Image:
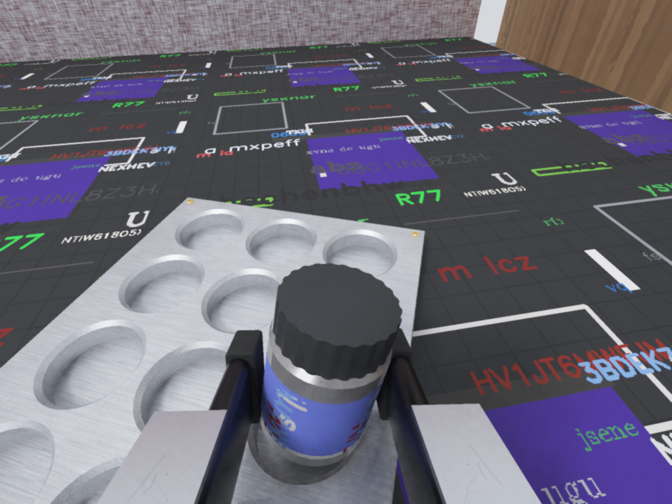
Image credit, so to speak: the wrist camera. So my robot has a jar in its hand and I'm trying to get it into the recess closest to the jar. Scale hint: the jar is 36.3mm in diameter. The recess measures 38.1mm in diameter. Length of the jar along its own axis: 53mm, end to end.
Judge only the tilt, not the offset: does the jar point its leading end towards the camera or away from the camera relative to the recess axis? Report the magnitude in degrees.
Towards, 7°

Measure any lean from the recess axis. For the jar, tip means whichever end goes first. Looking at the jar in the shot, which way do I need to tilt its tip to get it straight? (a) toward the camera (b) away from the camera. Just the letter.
b

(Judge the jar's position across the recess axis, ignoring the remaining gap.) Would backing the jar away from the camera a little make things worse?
No

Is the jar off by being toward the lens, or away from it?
Toward the lens, 2 mm.

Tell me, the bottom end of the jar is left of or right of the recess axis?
Right

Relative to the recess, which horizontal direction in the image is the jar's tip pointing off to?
Left

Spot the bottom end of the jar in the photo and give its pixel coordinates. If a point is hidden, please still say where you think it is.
(312, 414)

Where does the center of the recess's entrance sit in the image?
(305, 417)

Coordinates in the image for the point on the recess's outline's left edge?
(252, 429)

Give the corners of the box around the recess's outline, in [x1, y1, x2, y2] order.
[252, 370, 357, 477]

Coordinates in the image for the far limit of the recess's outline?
(298, 371)

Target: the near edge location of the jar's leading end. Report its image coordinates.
(322, 462)

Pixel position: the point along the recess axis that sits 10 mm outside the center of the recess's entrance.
(302, 404)

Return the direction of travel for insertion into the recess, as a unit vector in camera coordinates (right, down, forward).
[0.02, 0.76, 0.66]

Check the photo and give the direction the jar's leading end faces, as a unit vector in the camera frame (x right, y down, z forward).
[-0.18, 0.84, 0.51]

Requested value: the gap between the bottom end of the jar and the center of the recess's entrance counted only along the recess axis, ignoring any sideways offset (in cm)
0.5 cm

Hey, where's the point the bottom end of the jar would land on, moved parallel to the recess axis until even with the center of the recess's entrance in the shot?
(313, 421)

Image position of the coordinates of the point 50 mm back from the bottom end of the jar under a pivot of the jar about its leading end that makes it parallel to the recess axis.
(300, 327)
